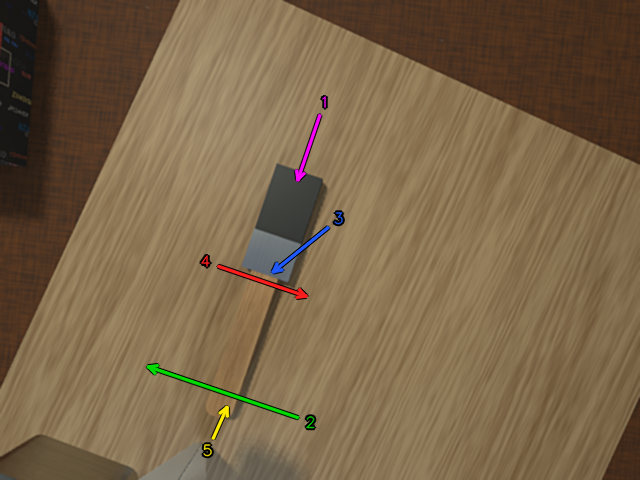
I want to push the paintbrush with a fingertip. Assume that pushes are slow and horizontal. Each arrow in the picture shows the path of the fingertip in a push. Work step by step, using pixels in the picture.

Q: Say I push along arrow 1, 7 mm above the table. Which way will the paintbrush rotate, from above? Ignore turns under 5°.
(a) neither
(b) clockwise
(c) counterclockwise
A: Center of mass: [264, 278]
Path: [319, 115] to [297, 179]
The line of the push goes through the center of mass.
That leaves almost no lever to turn it.
Answer: a
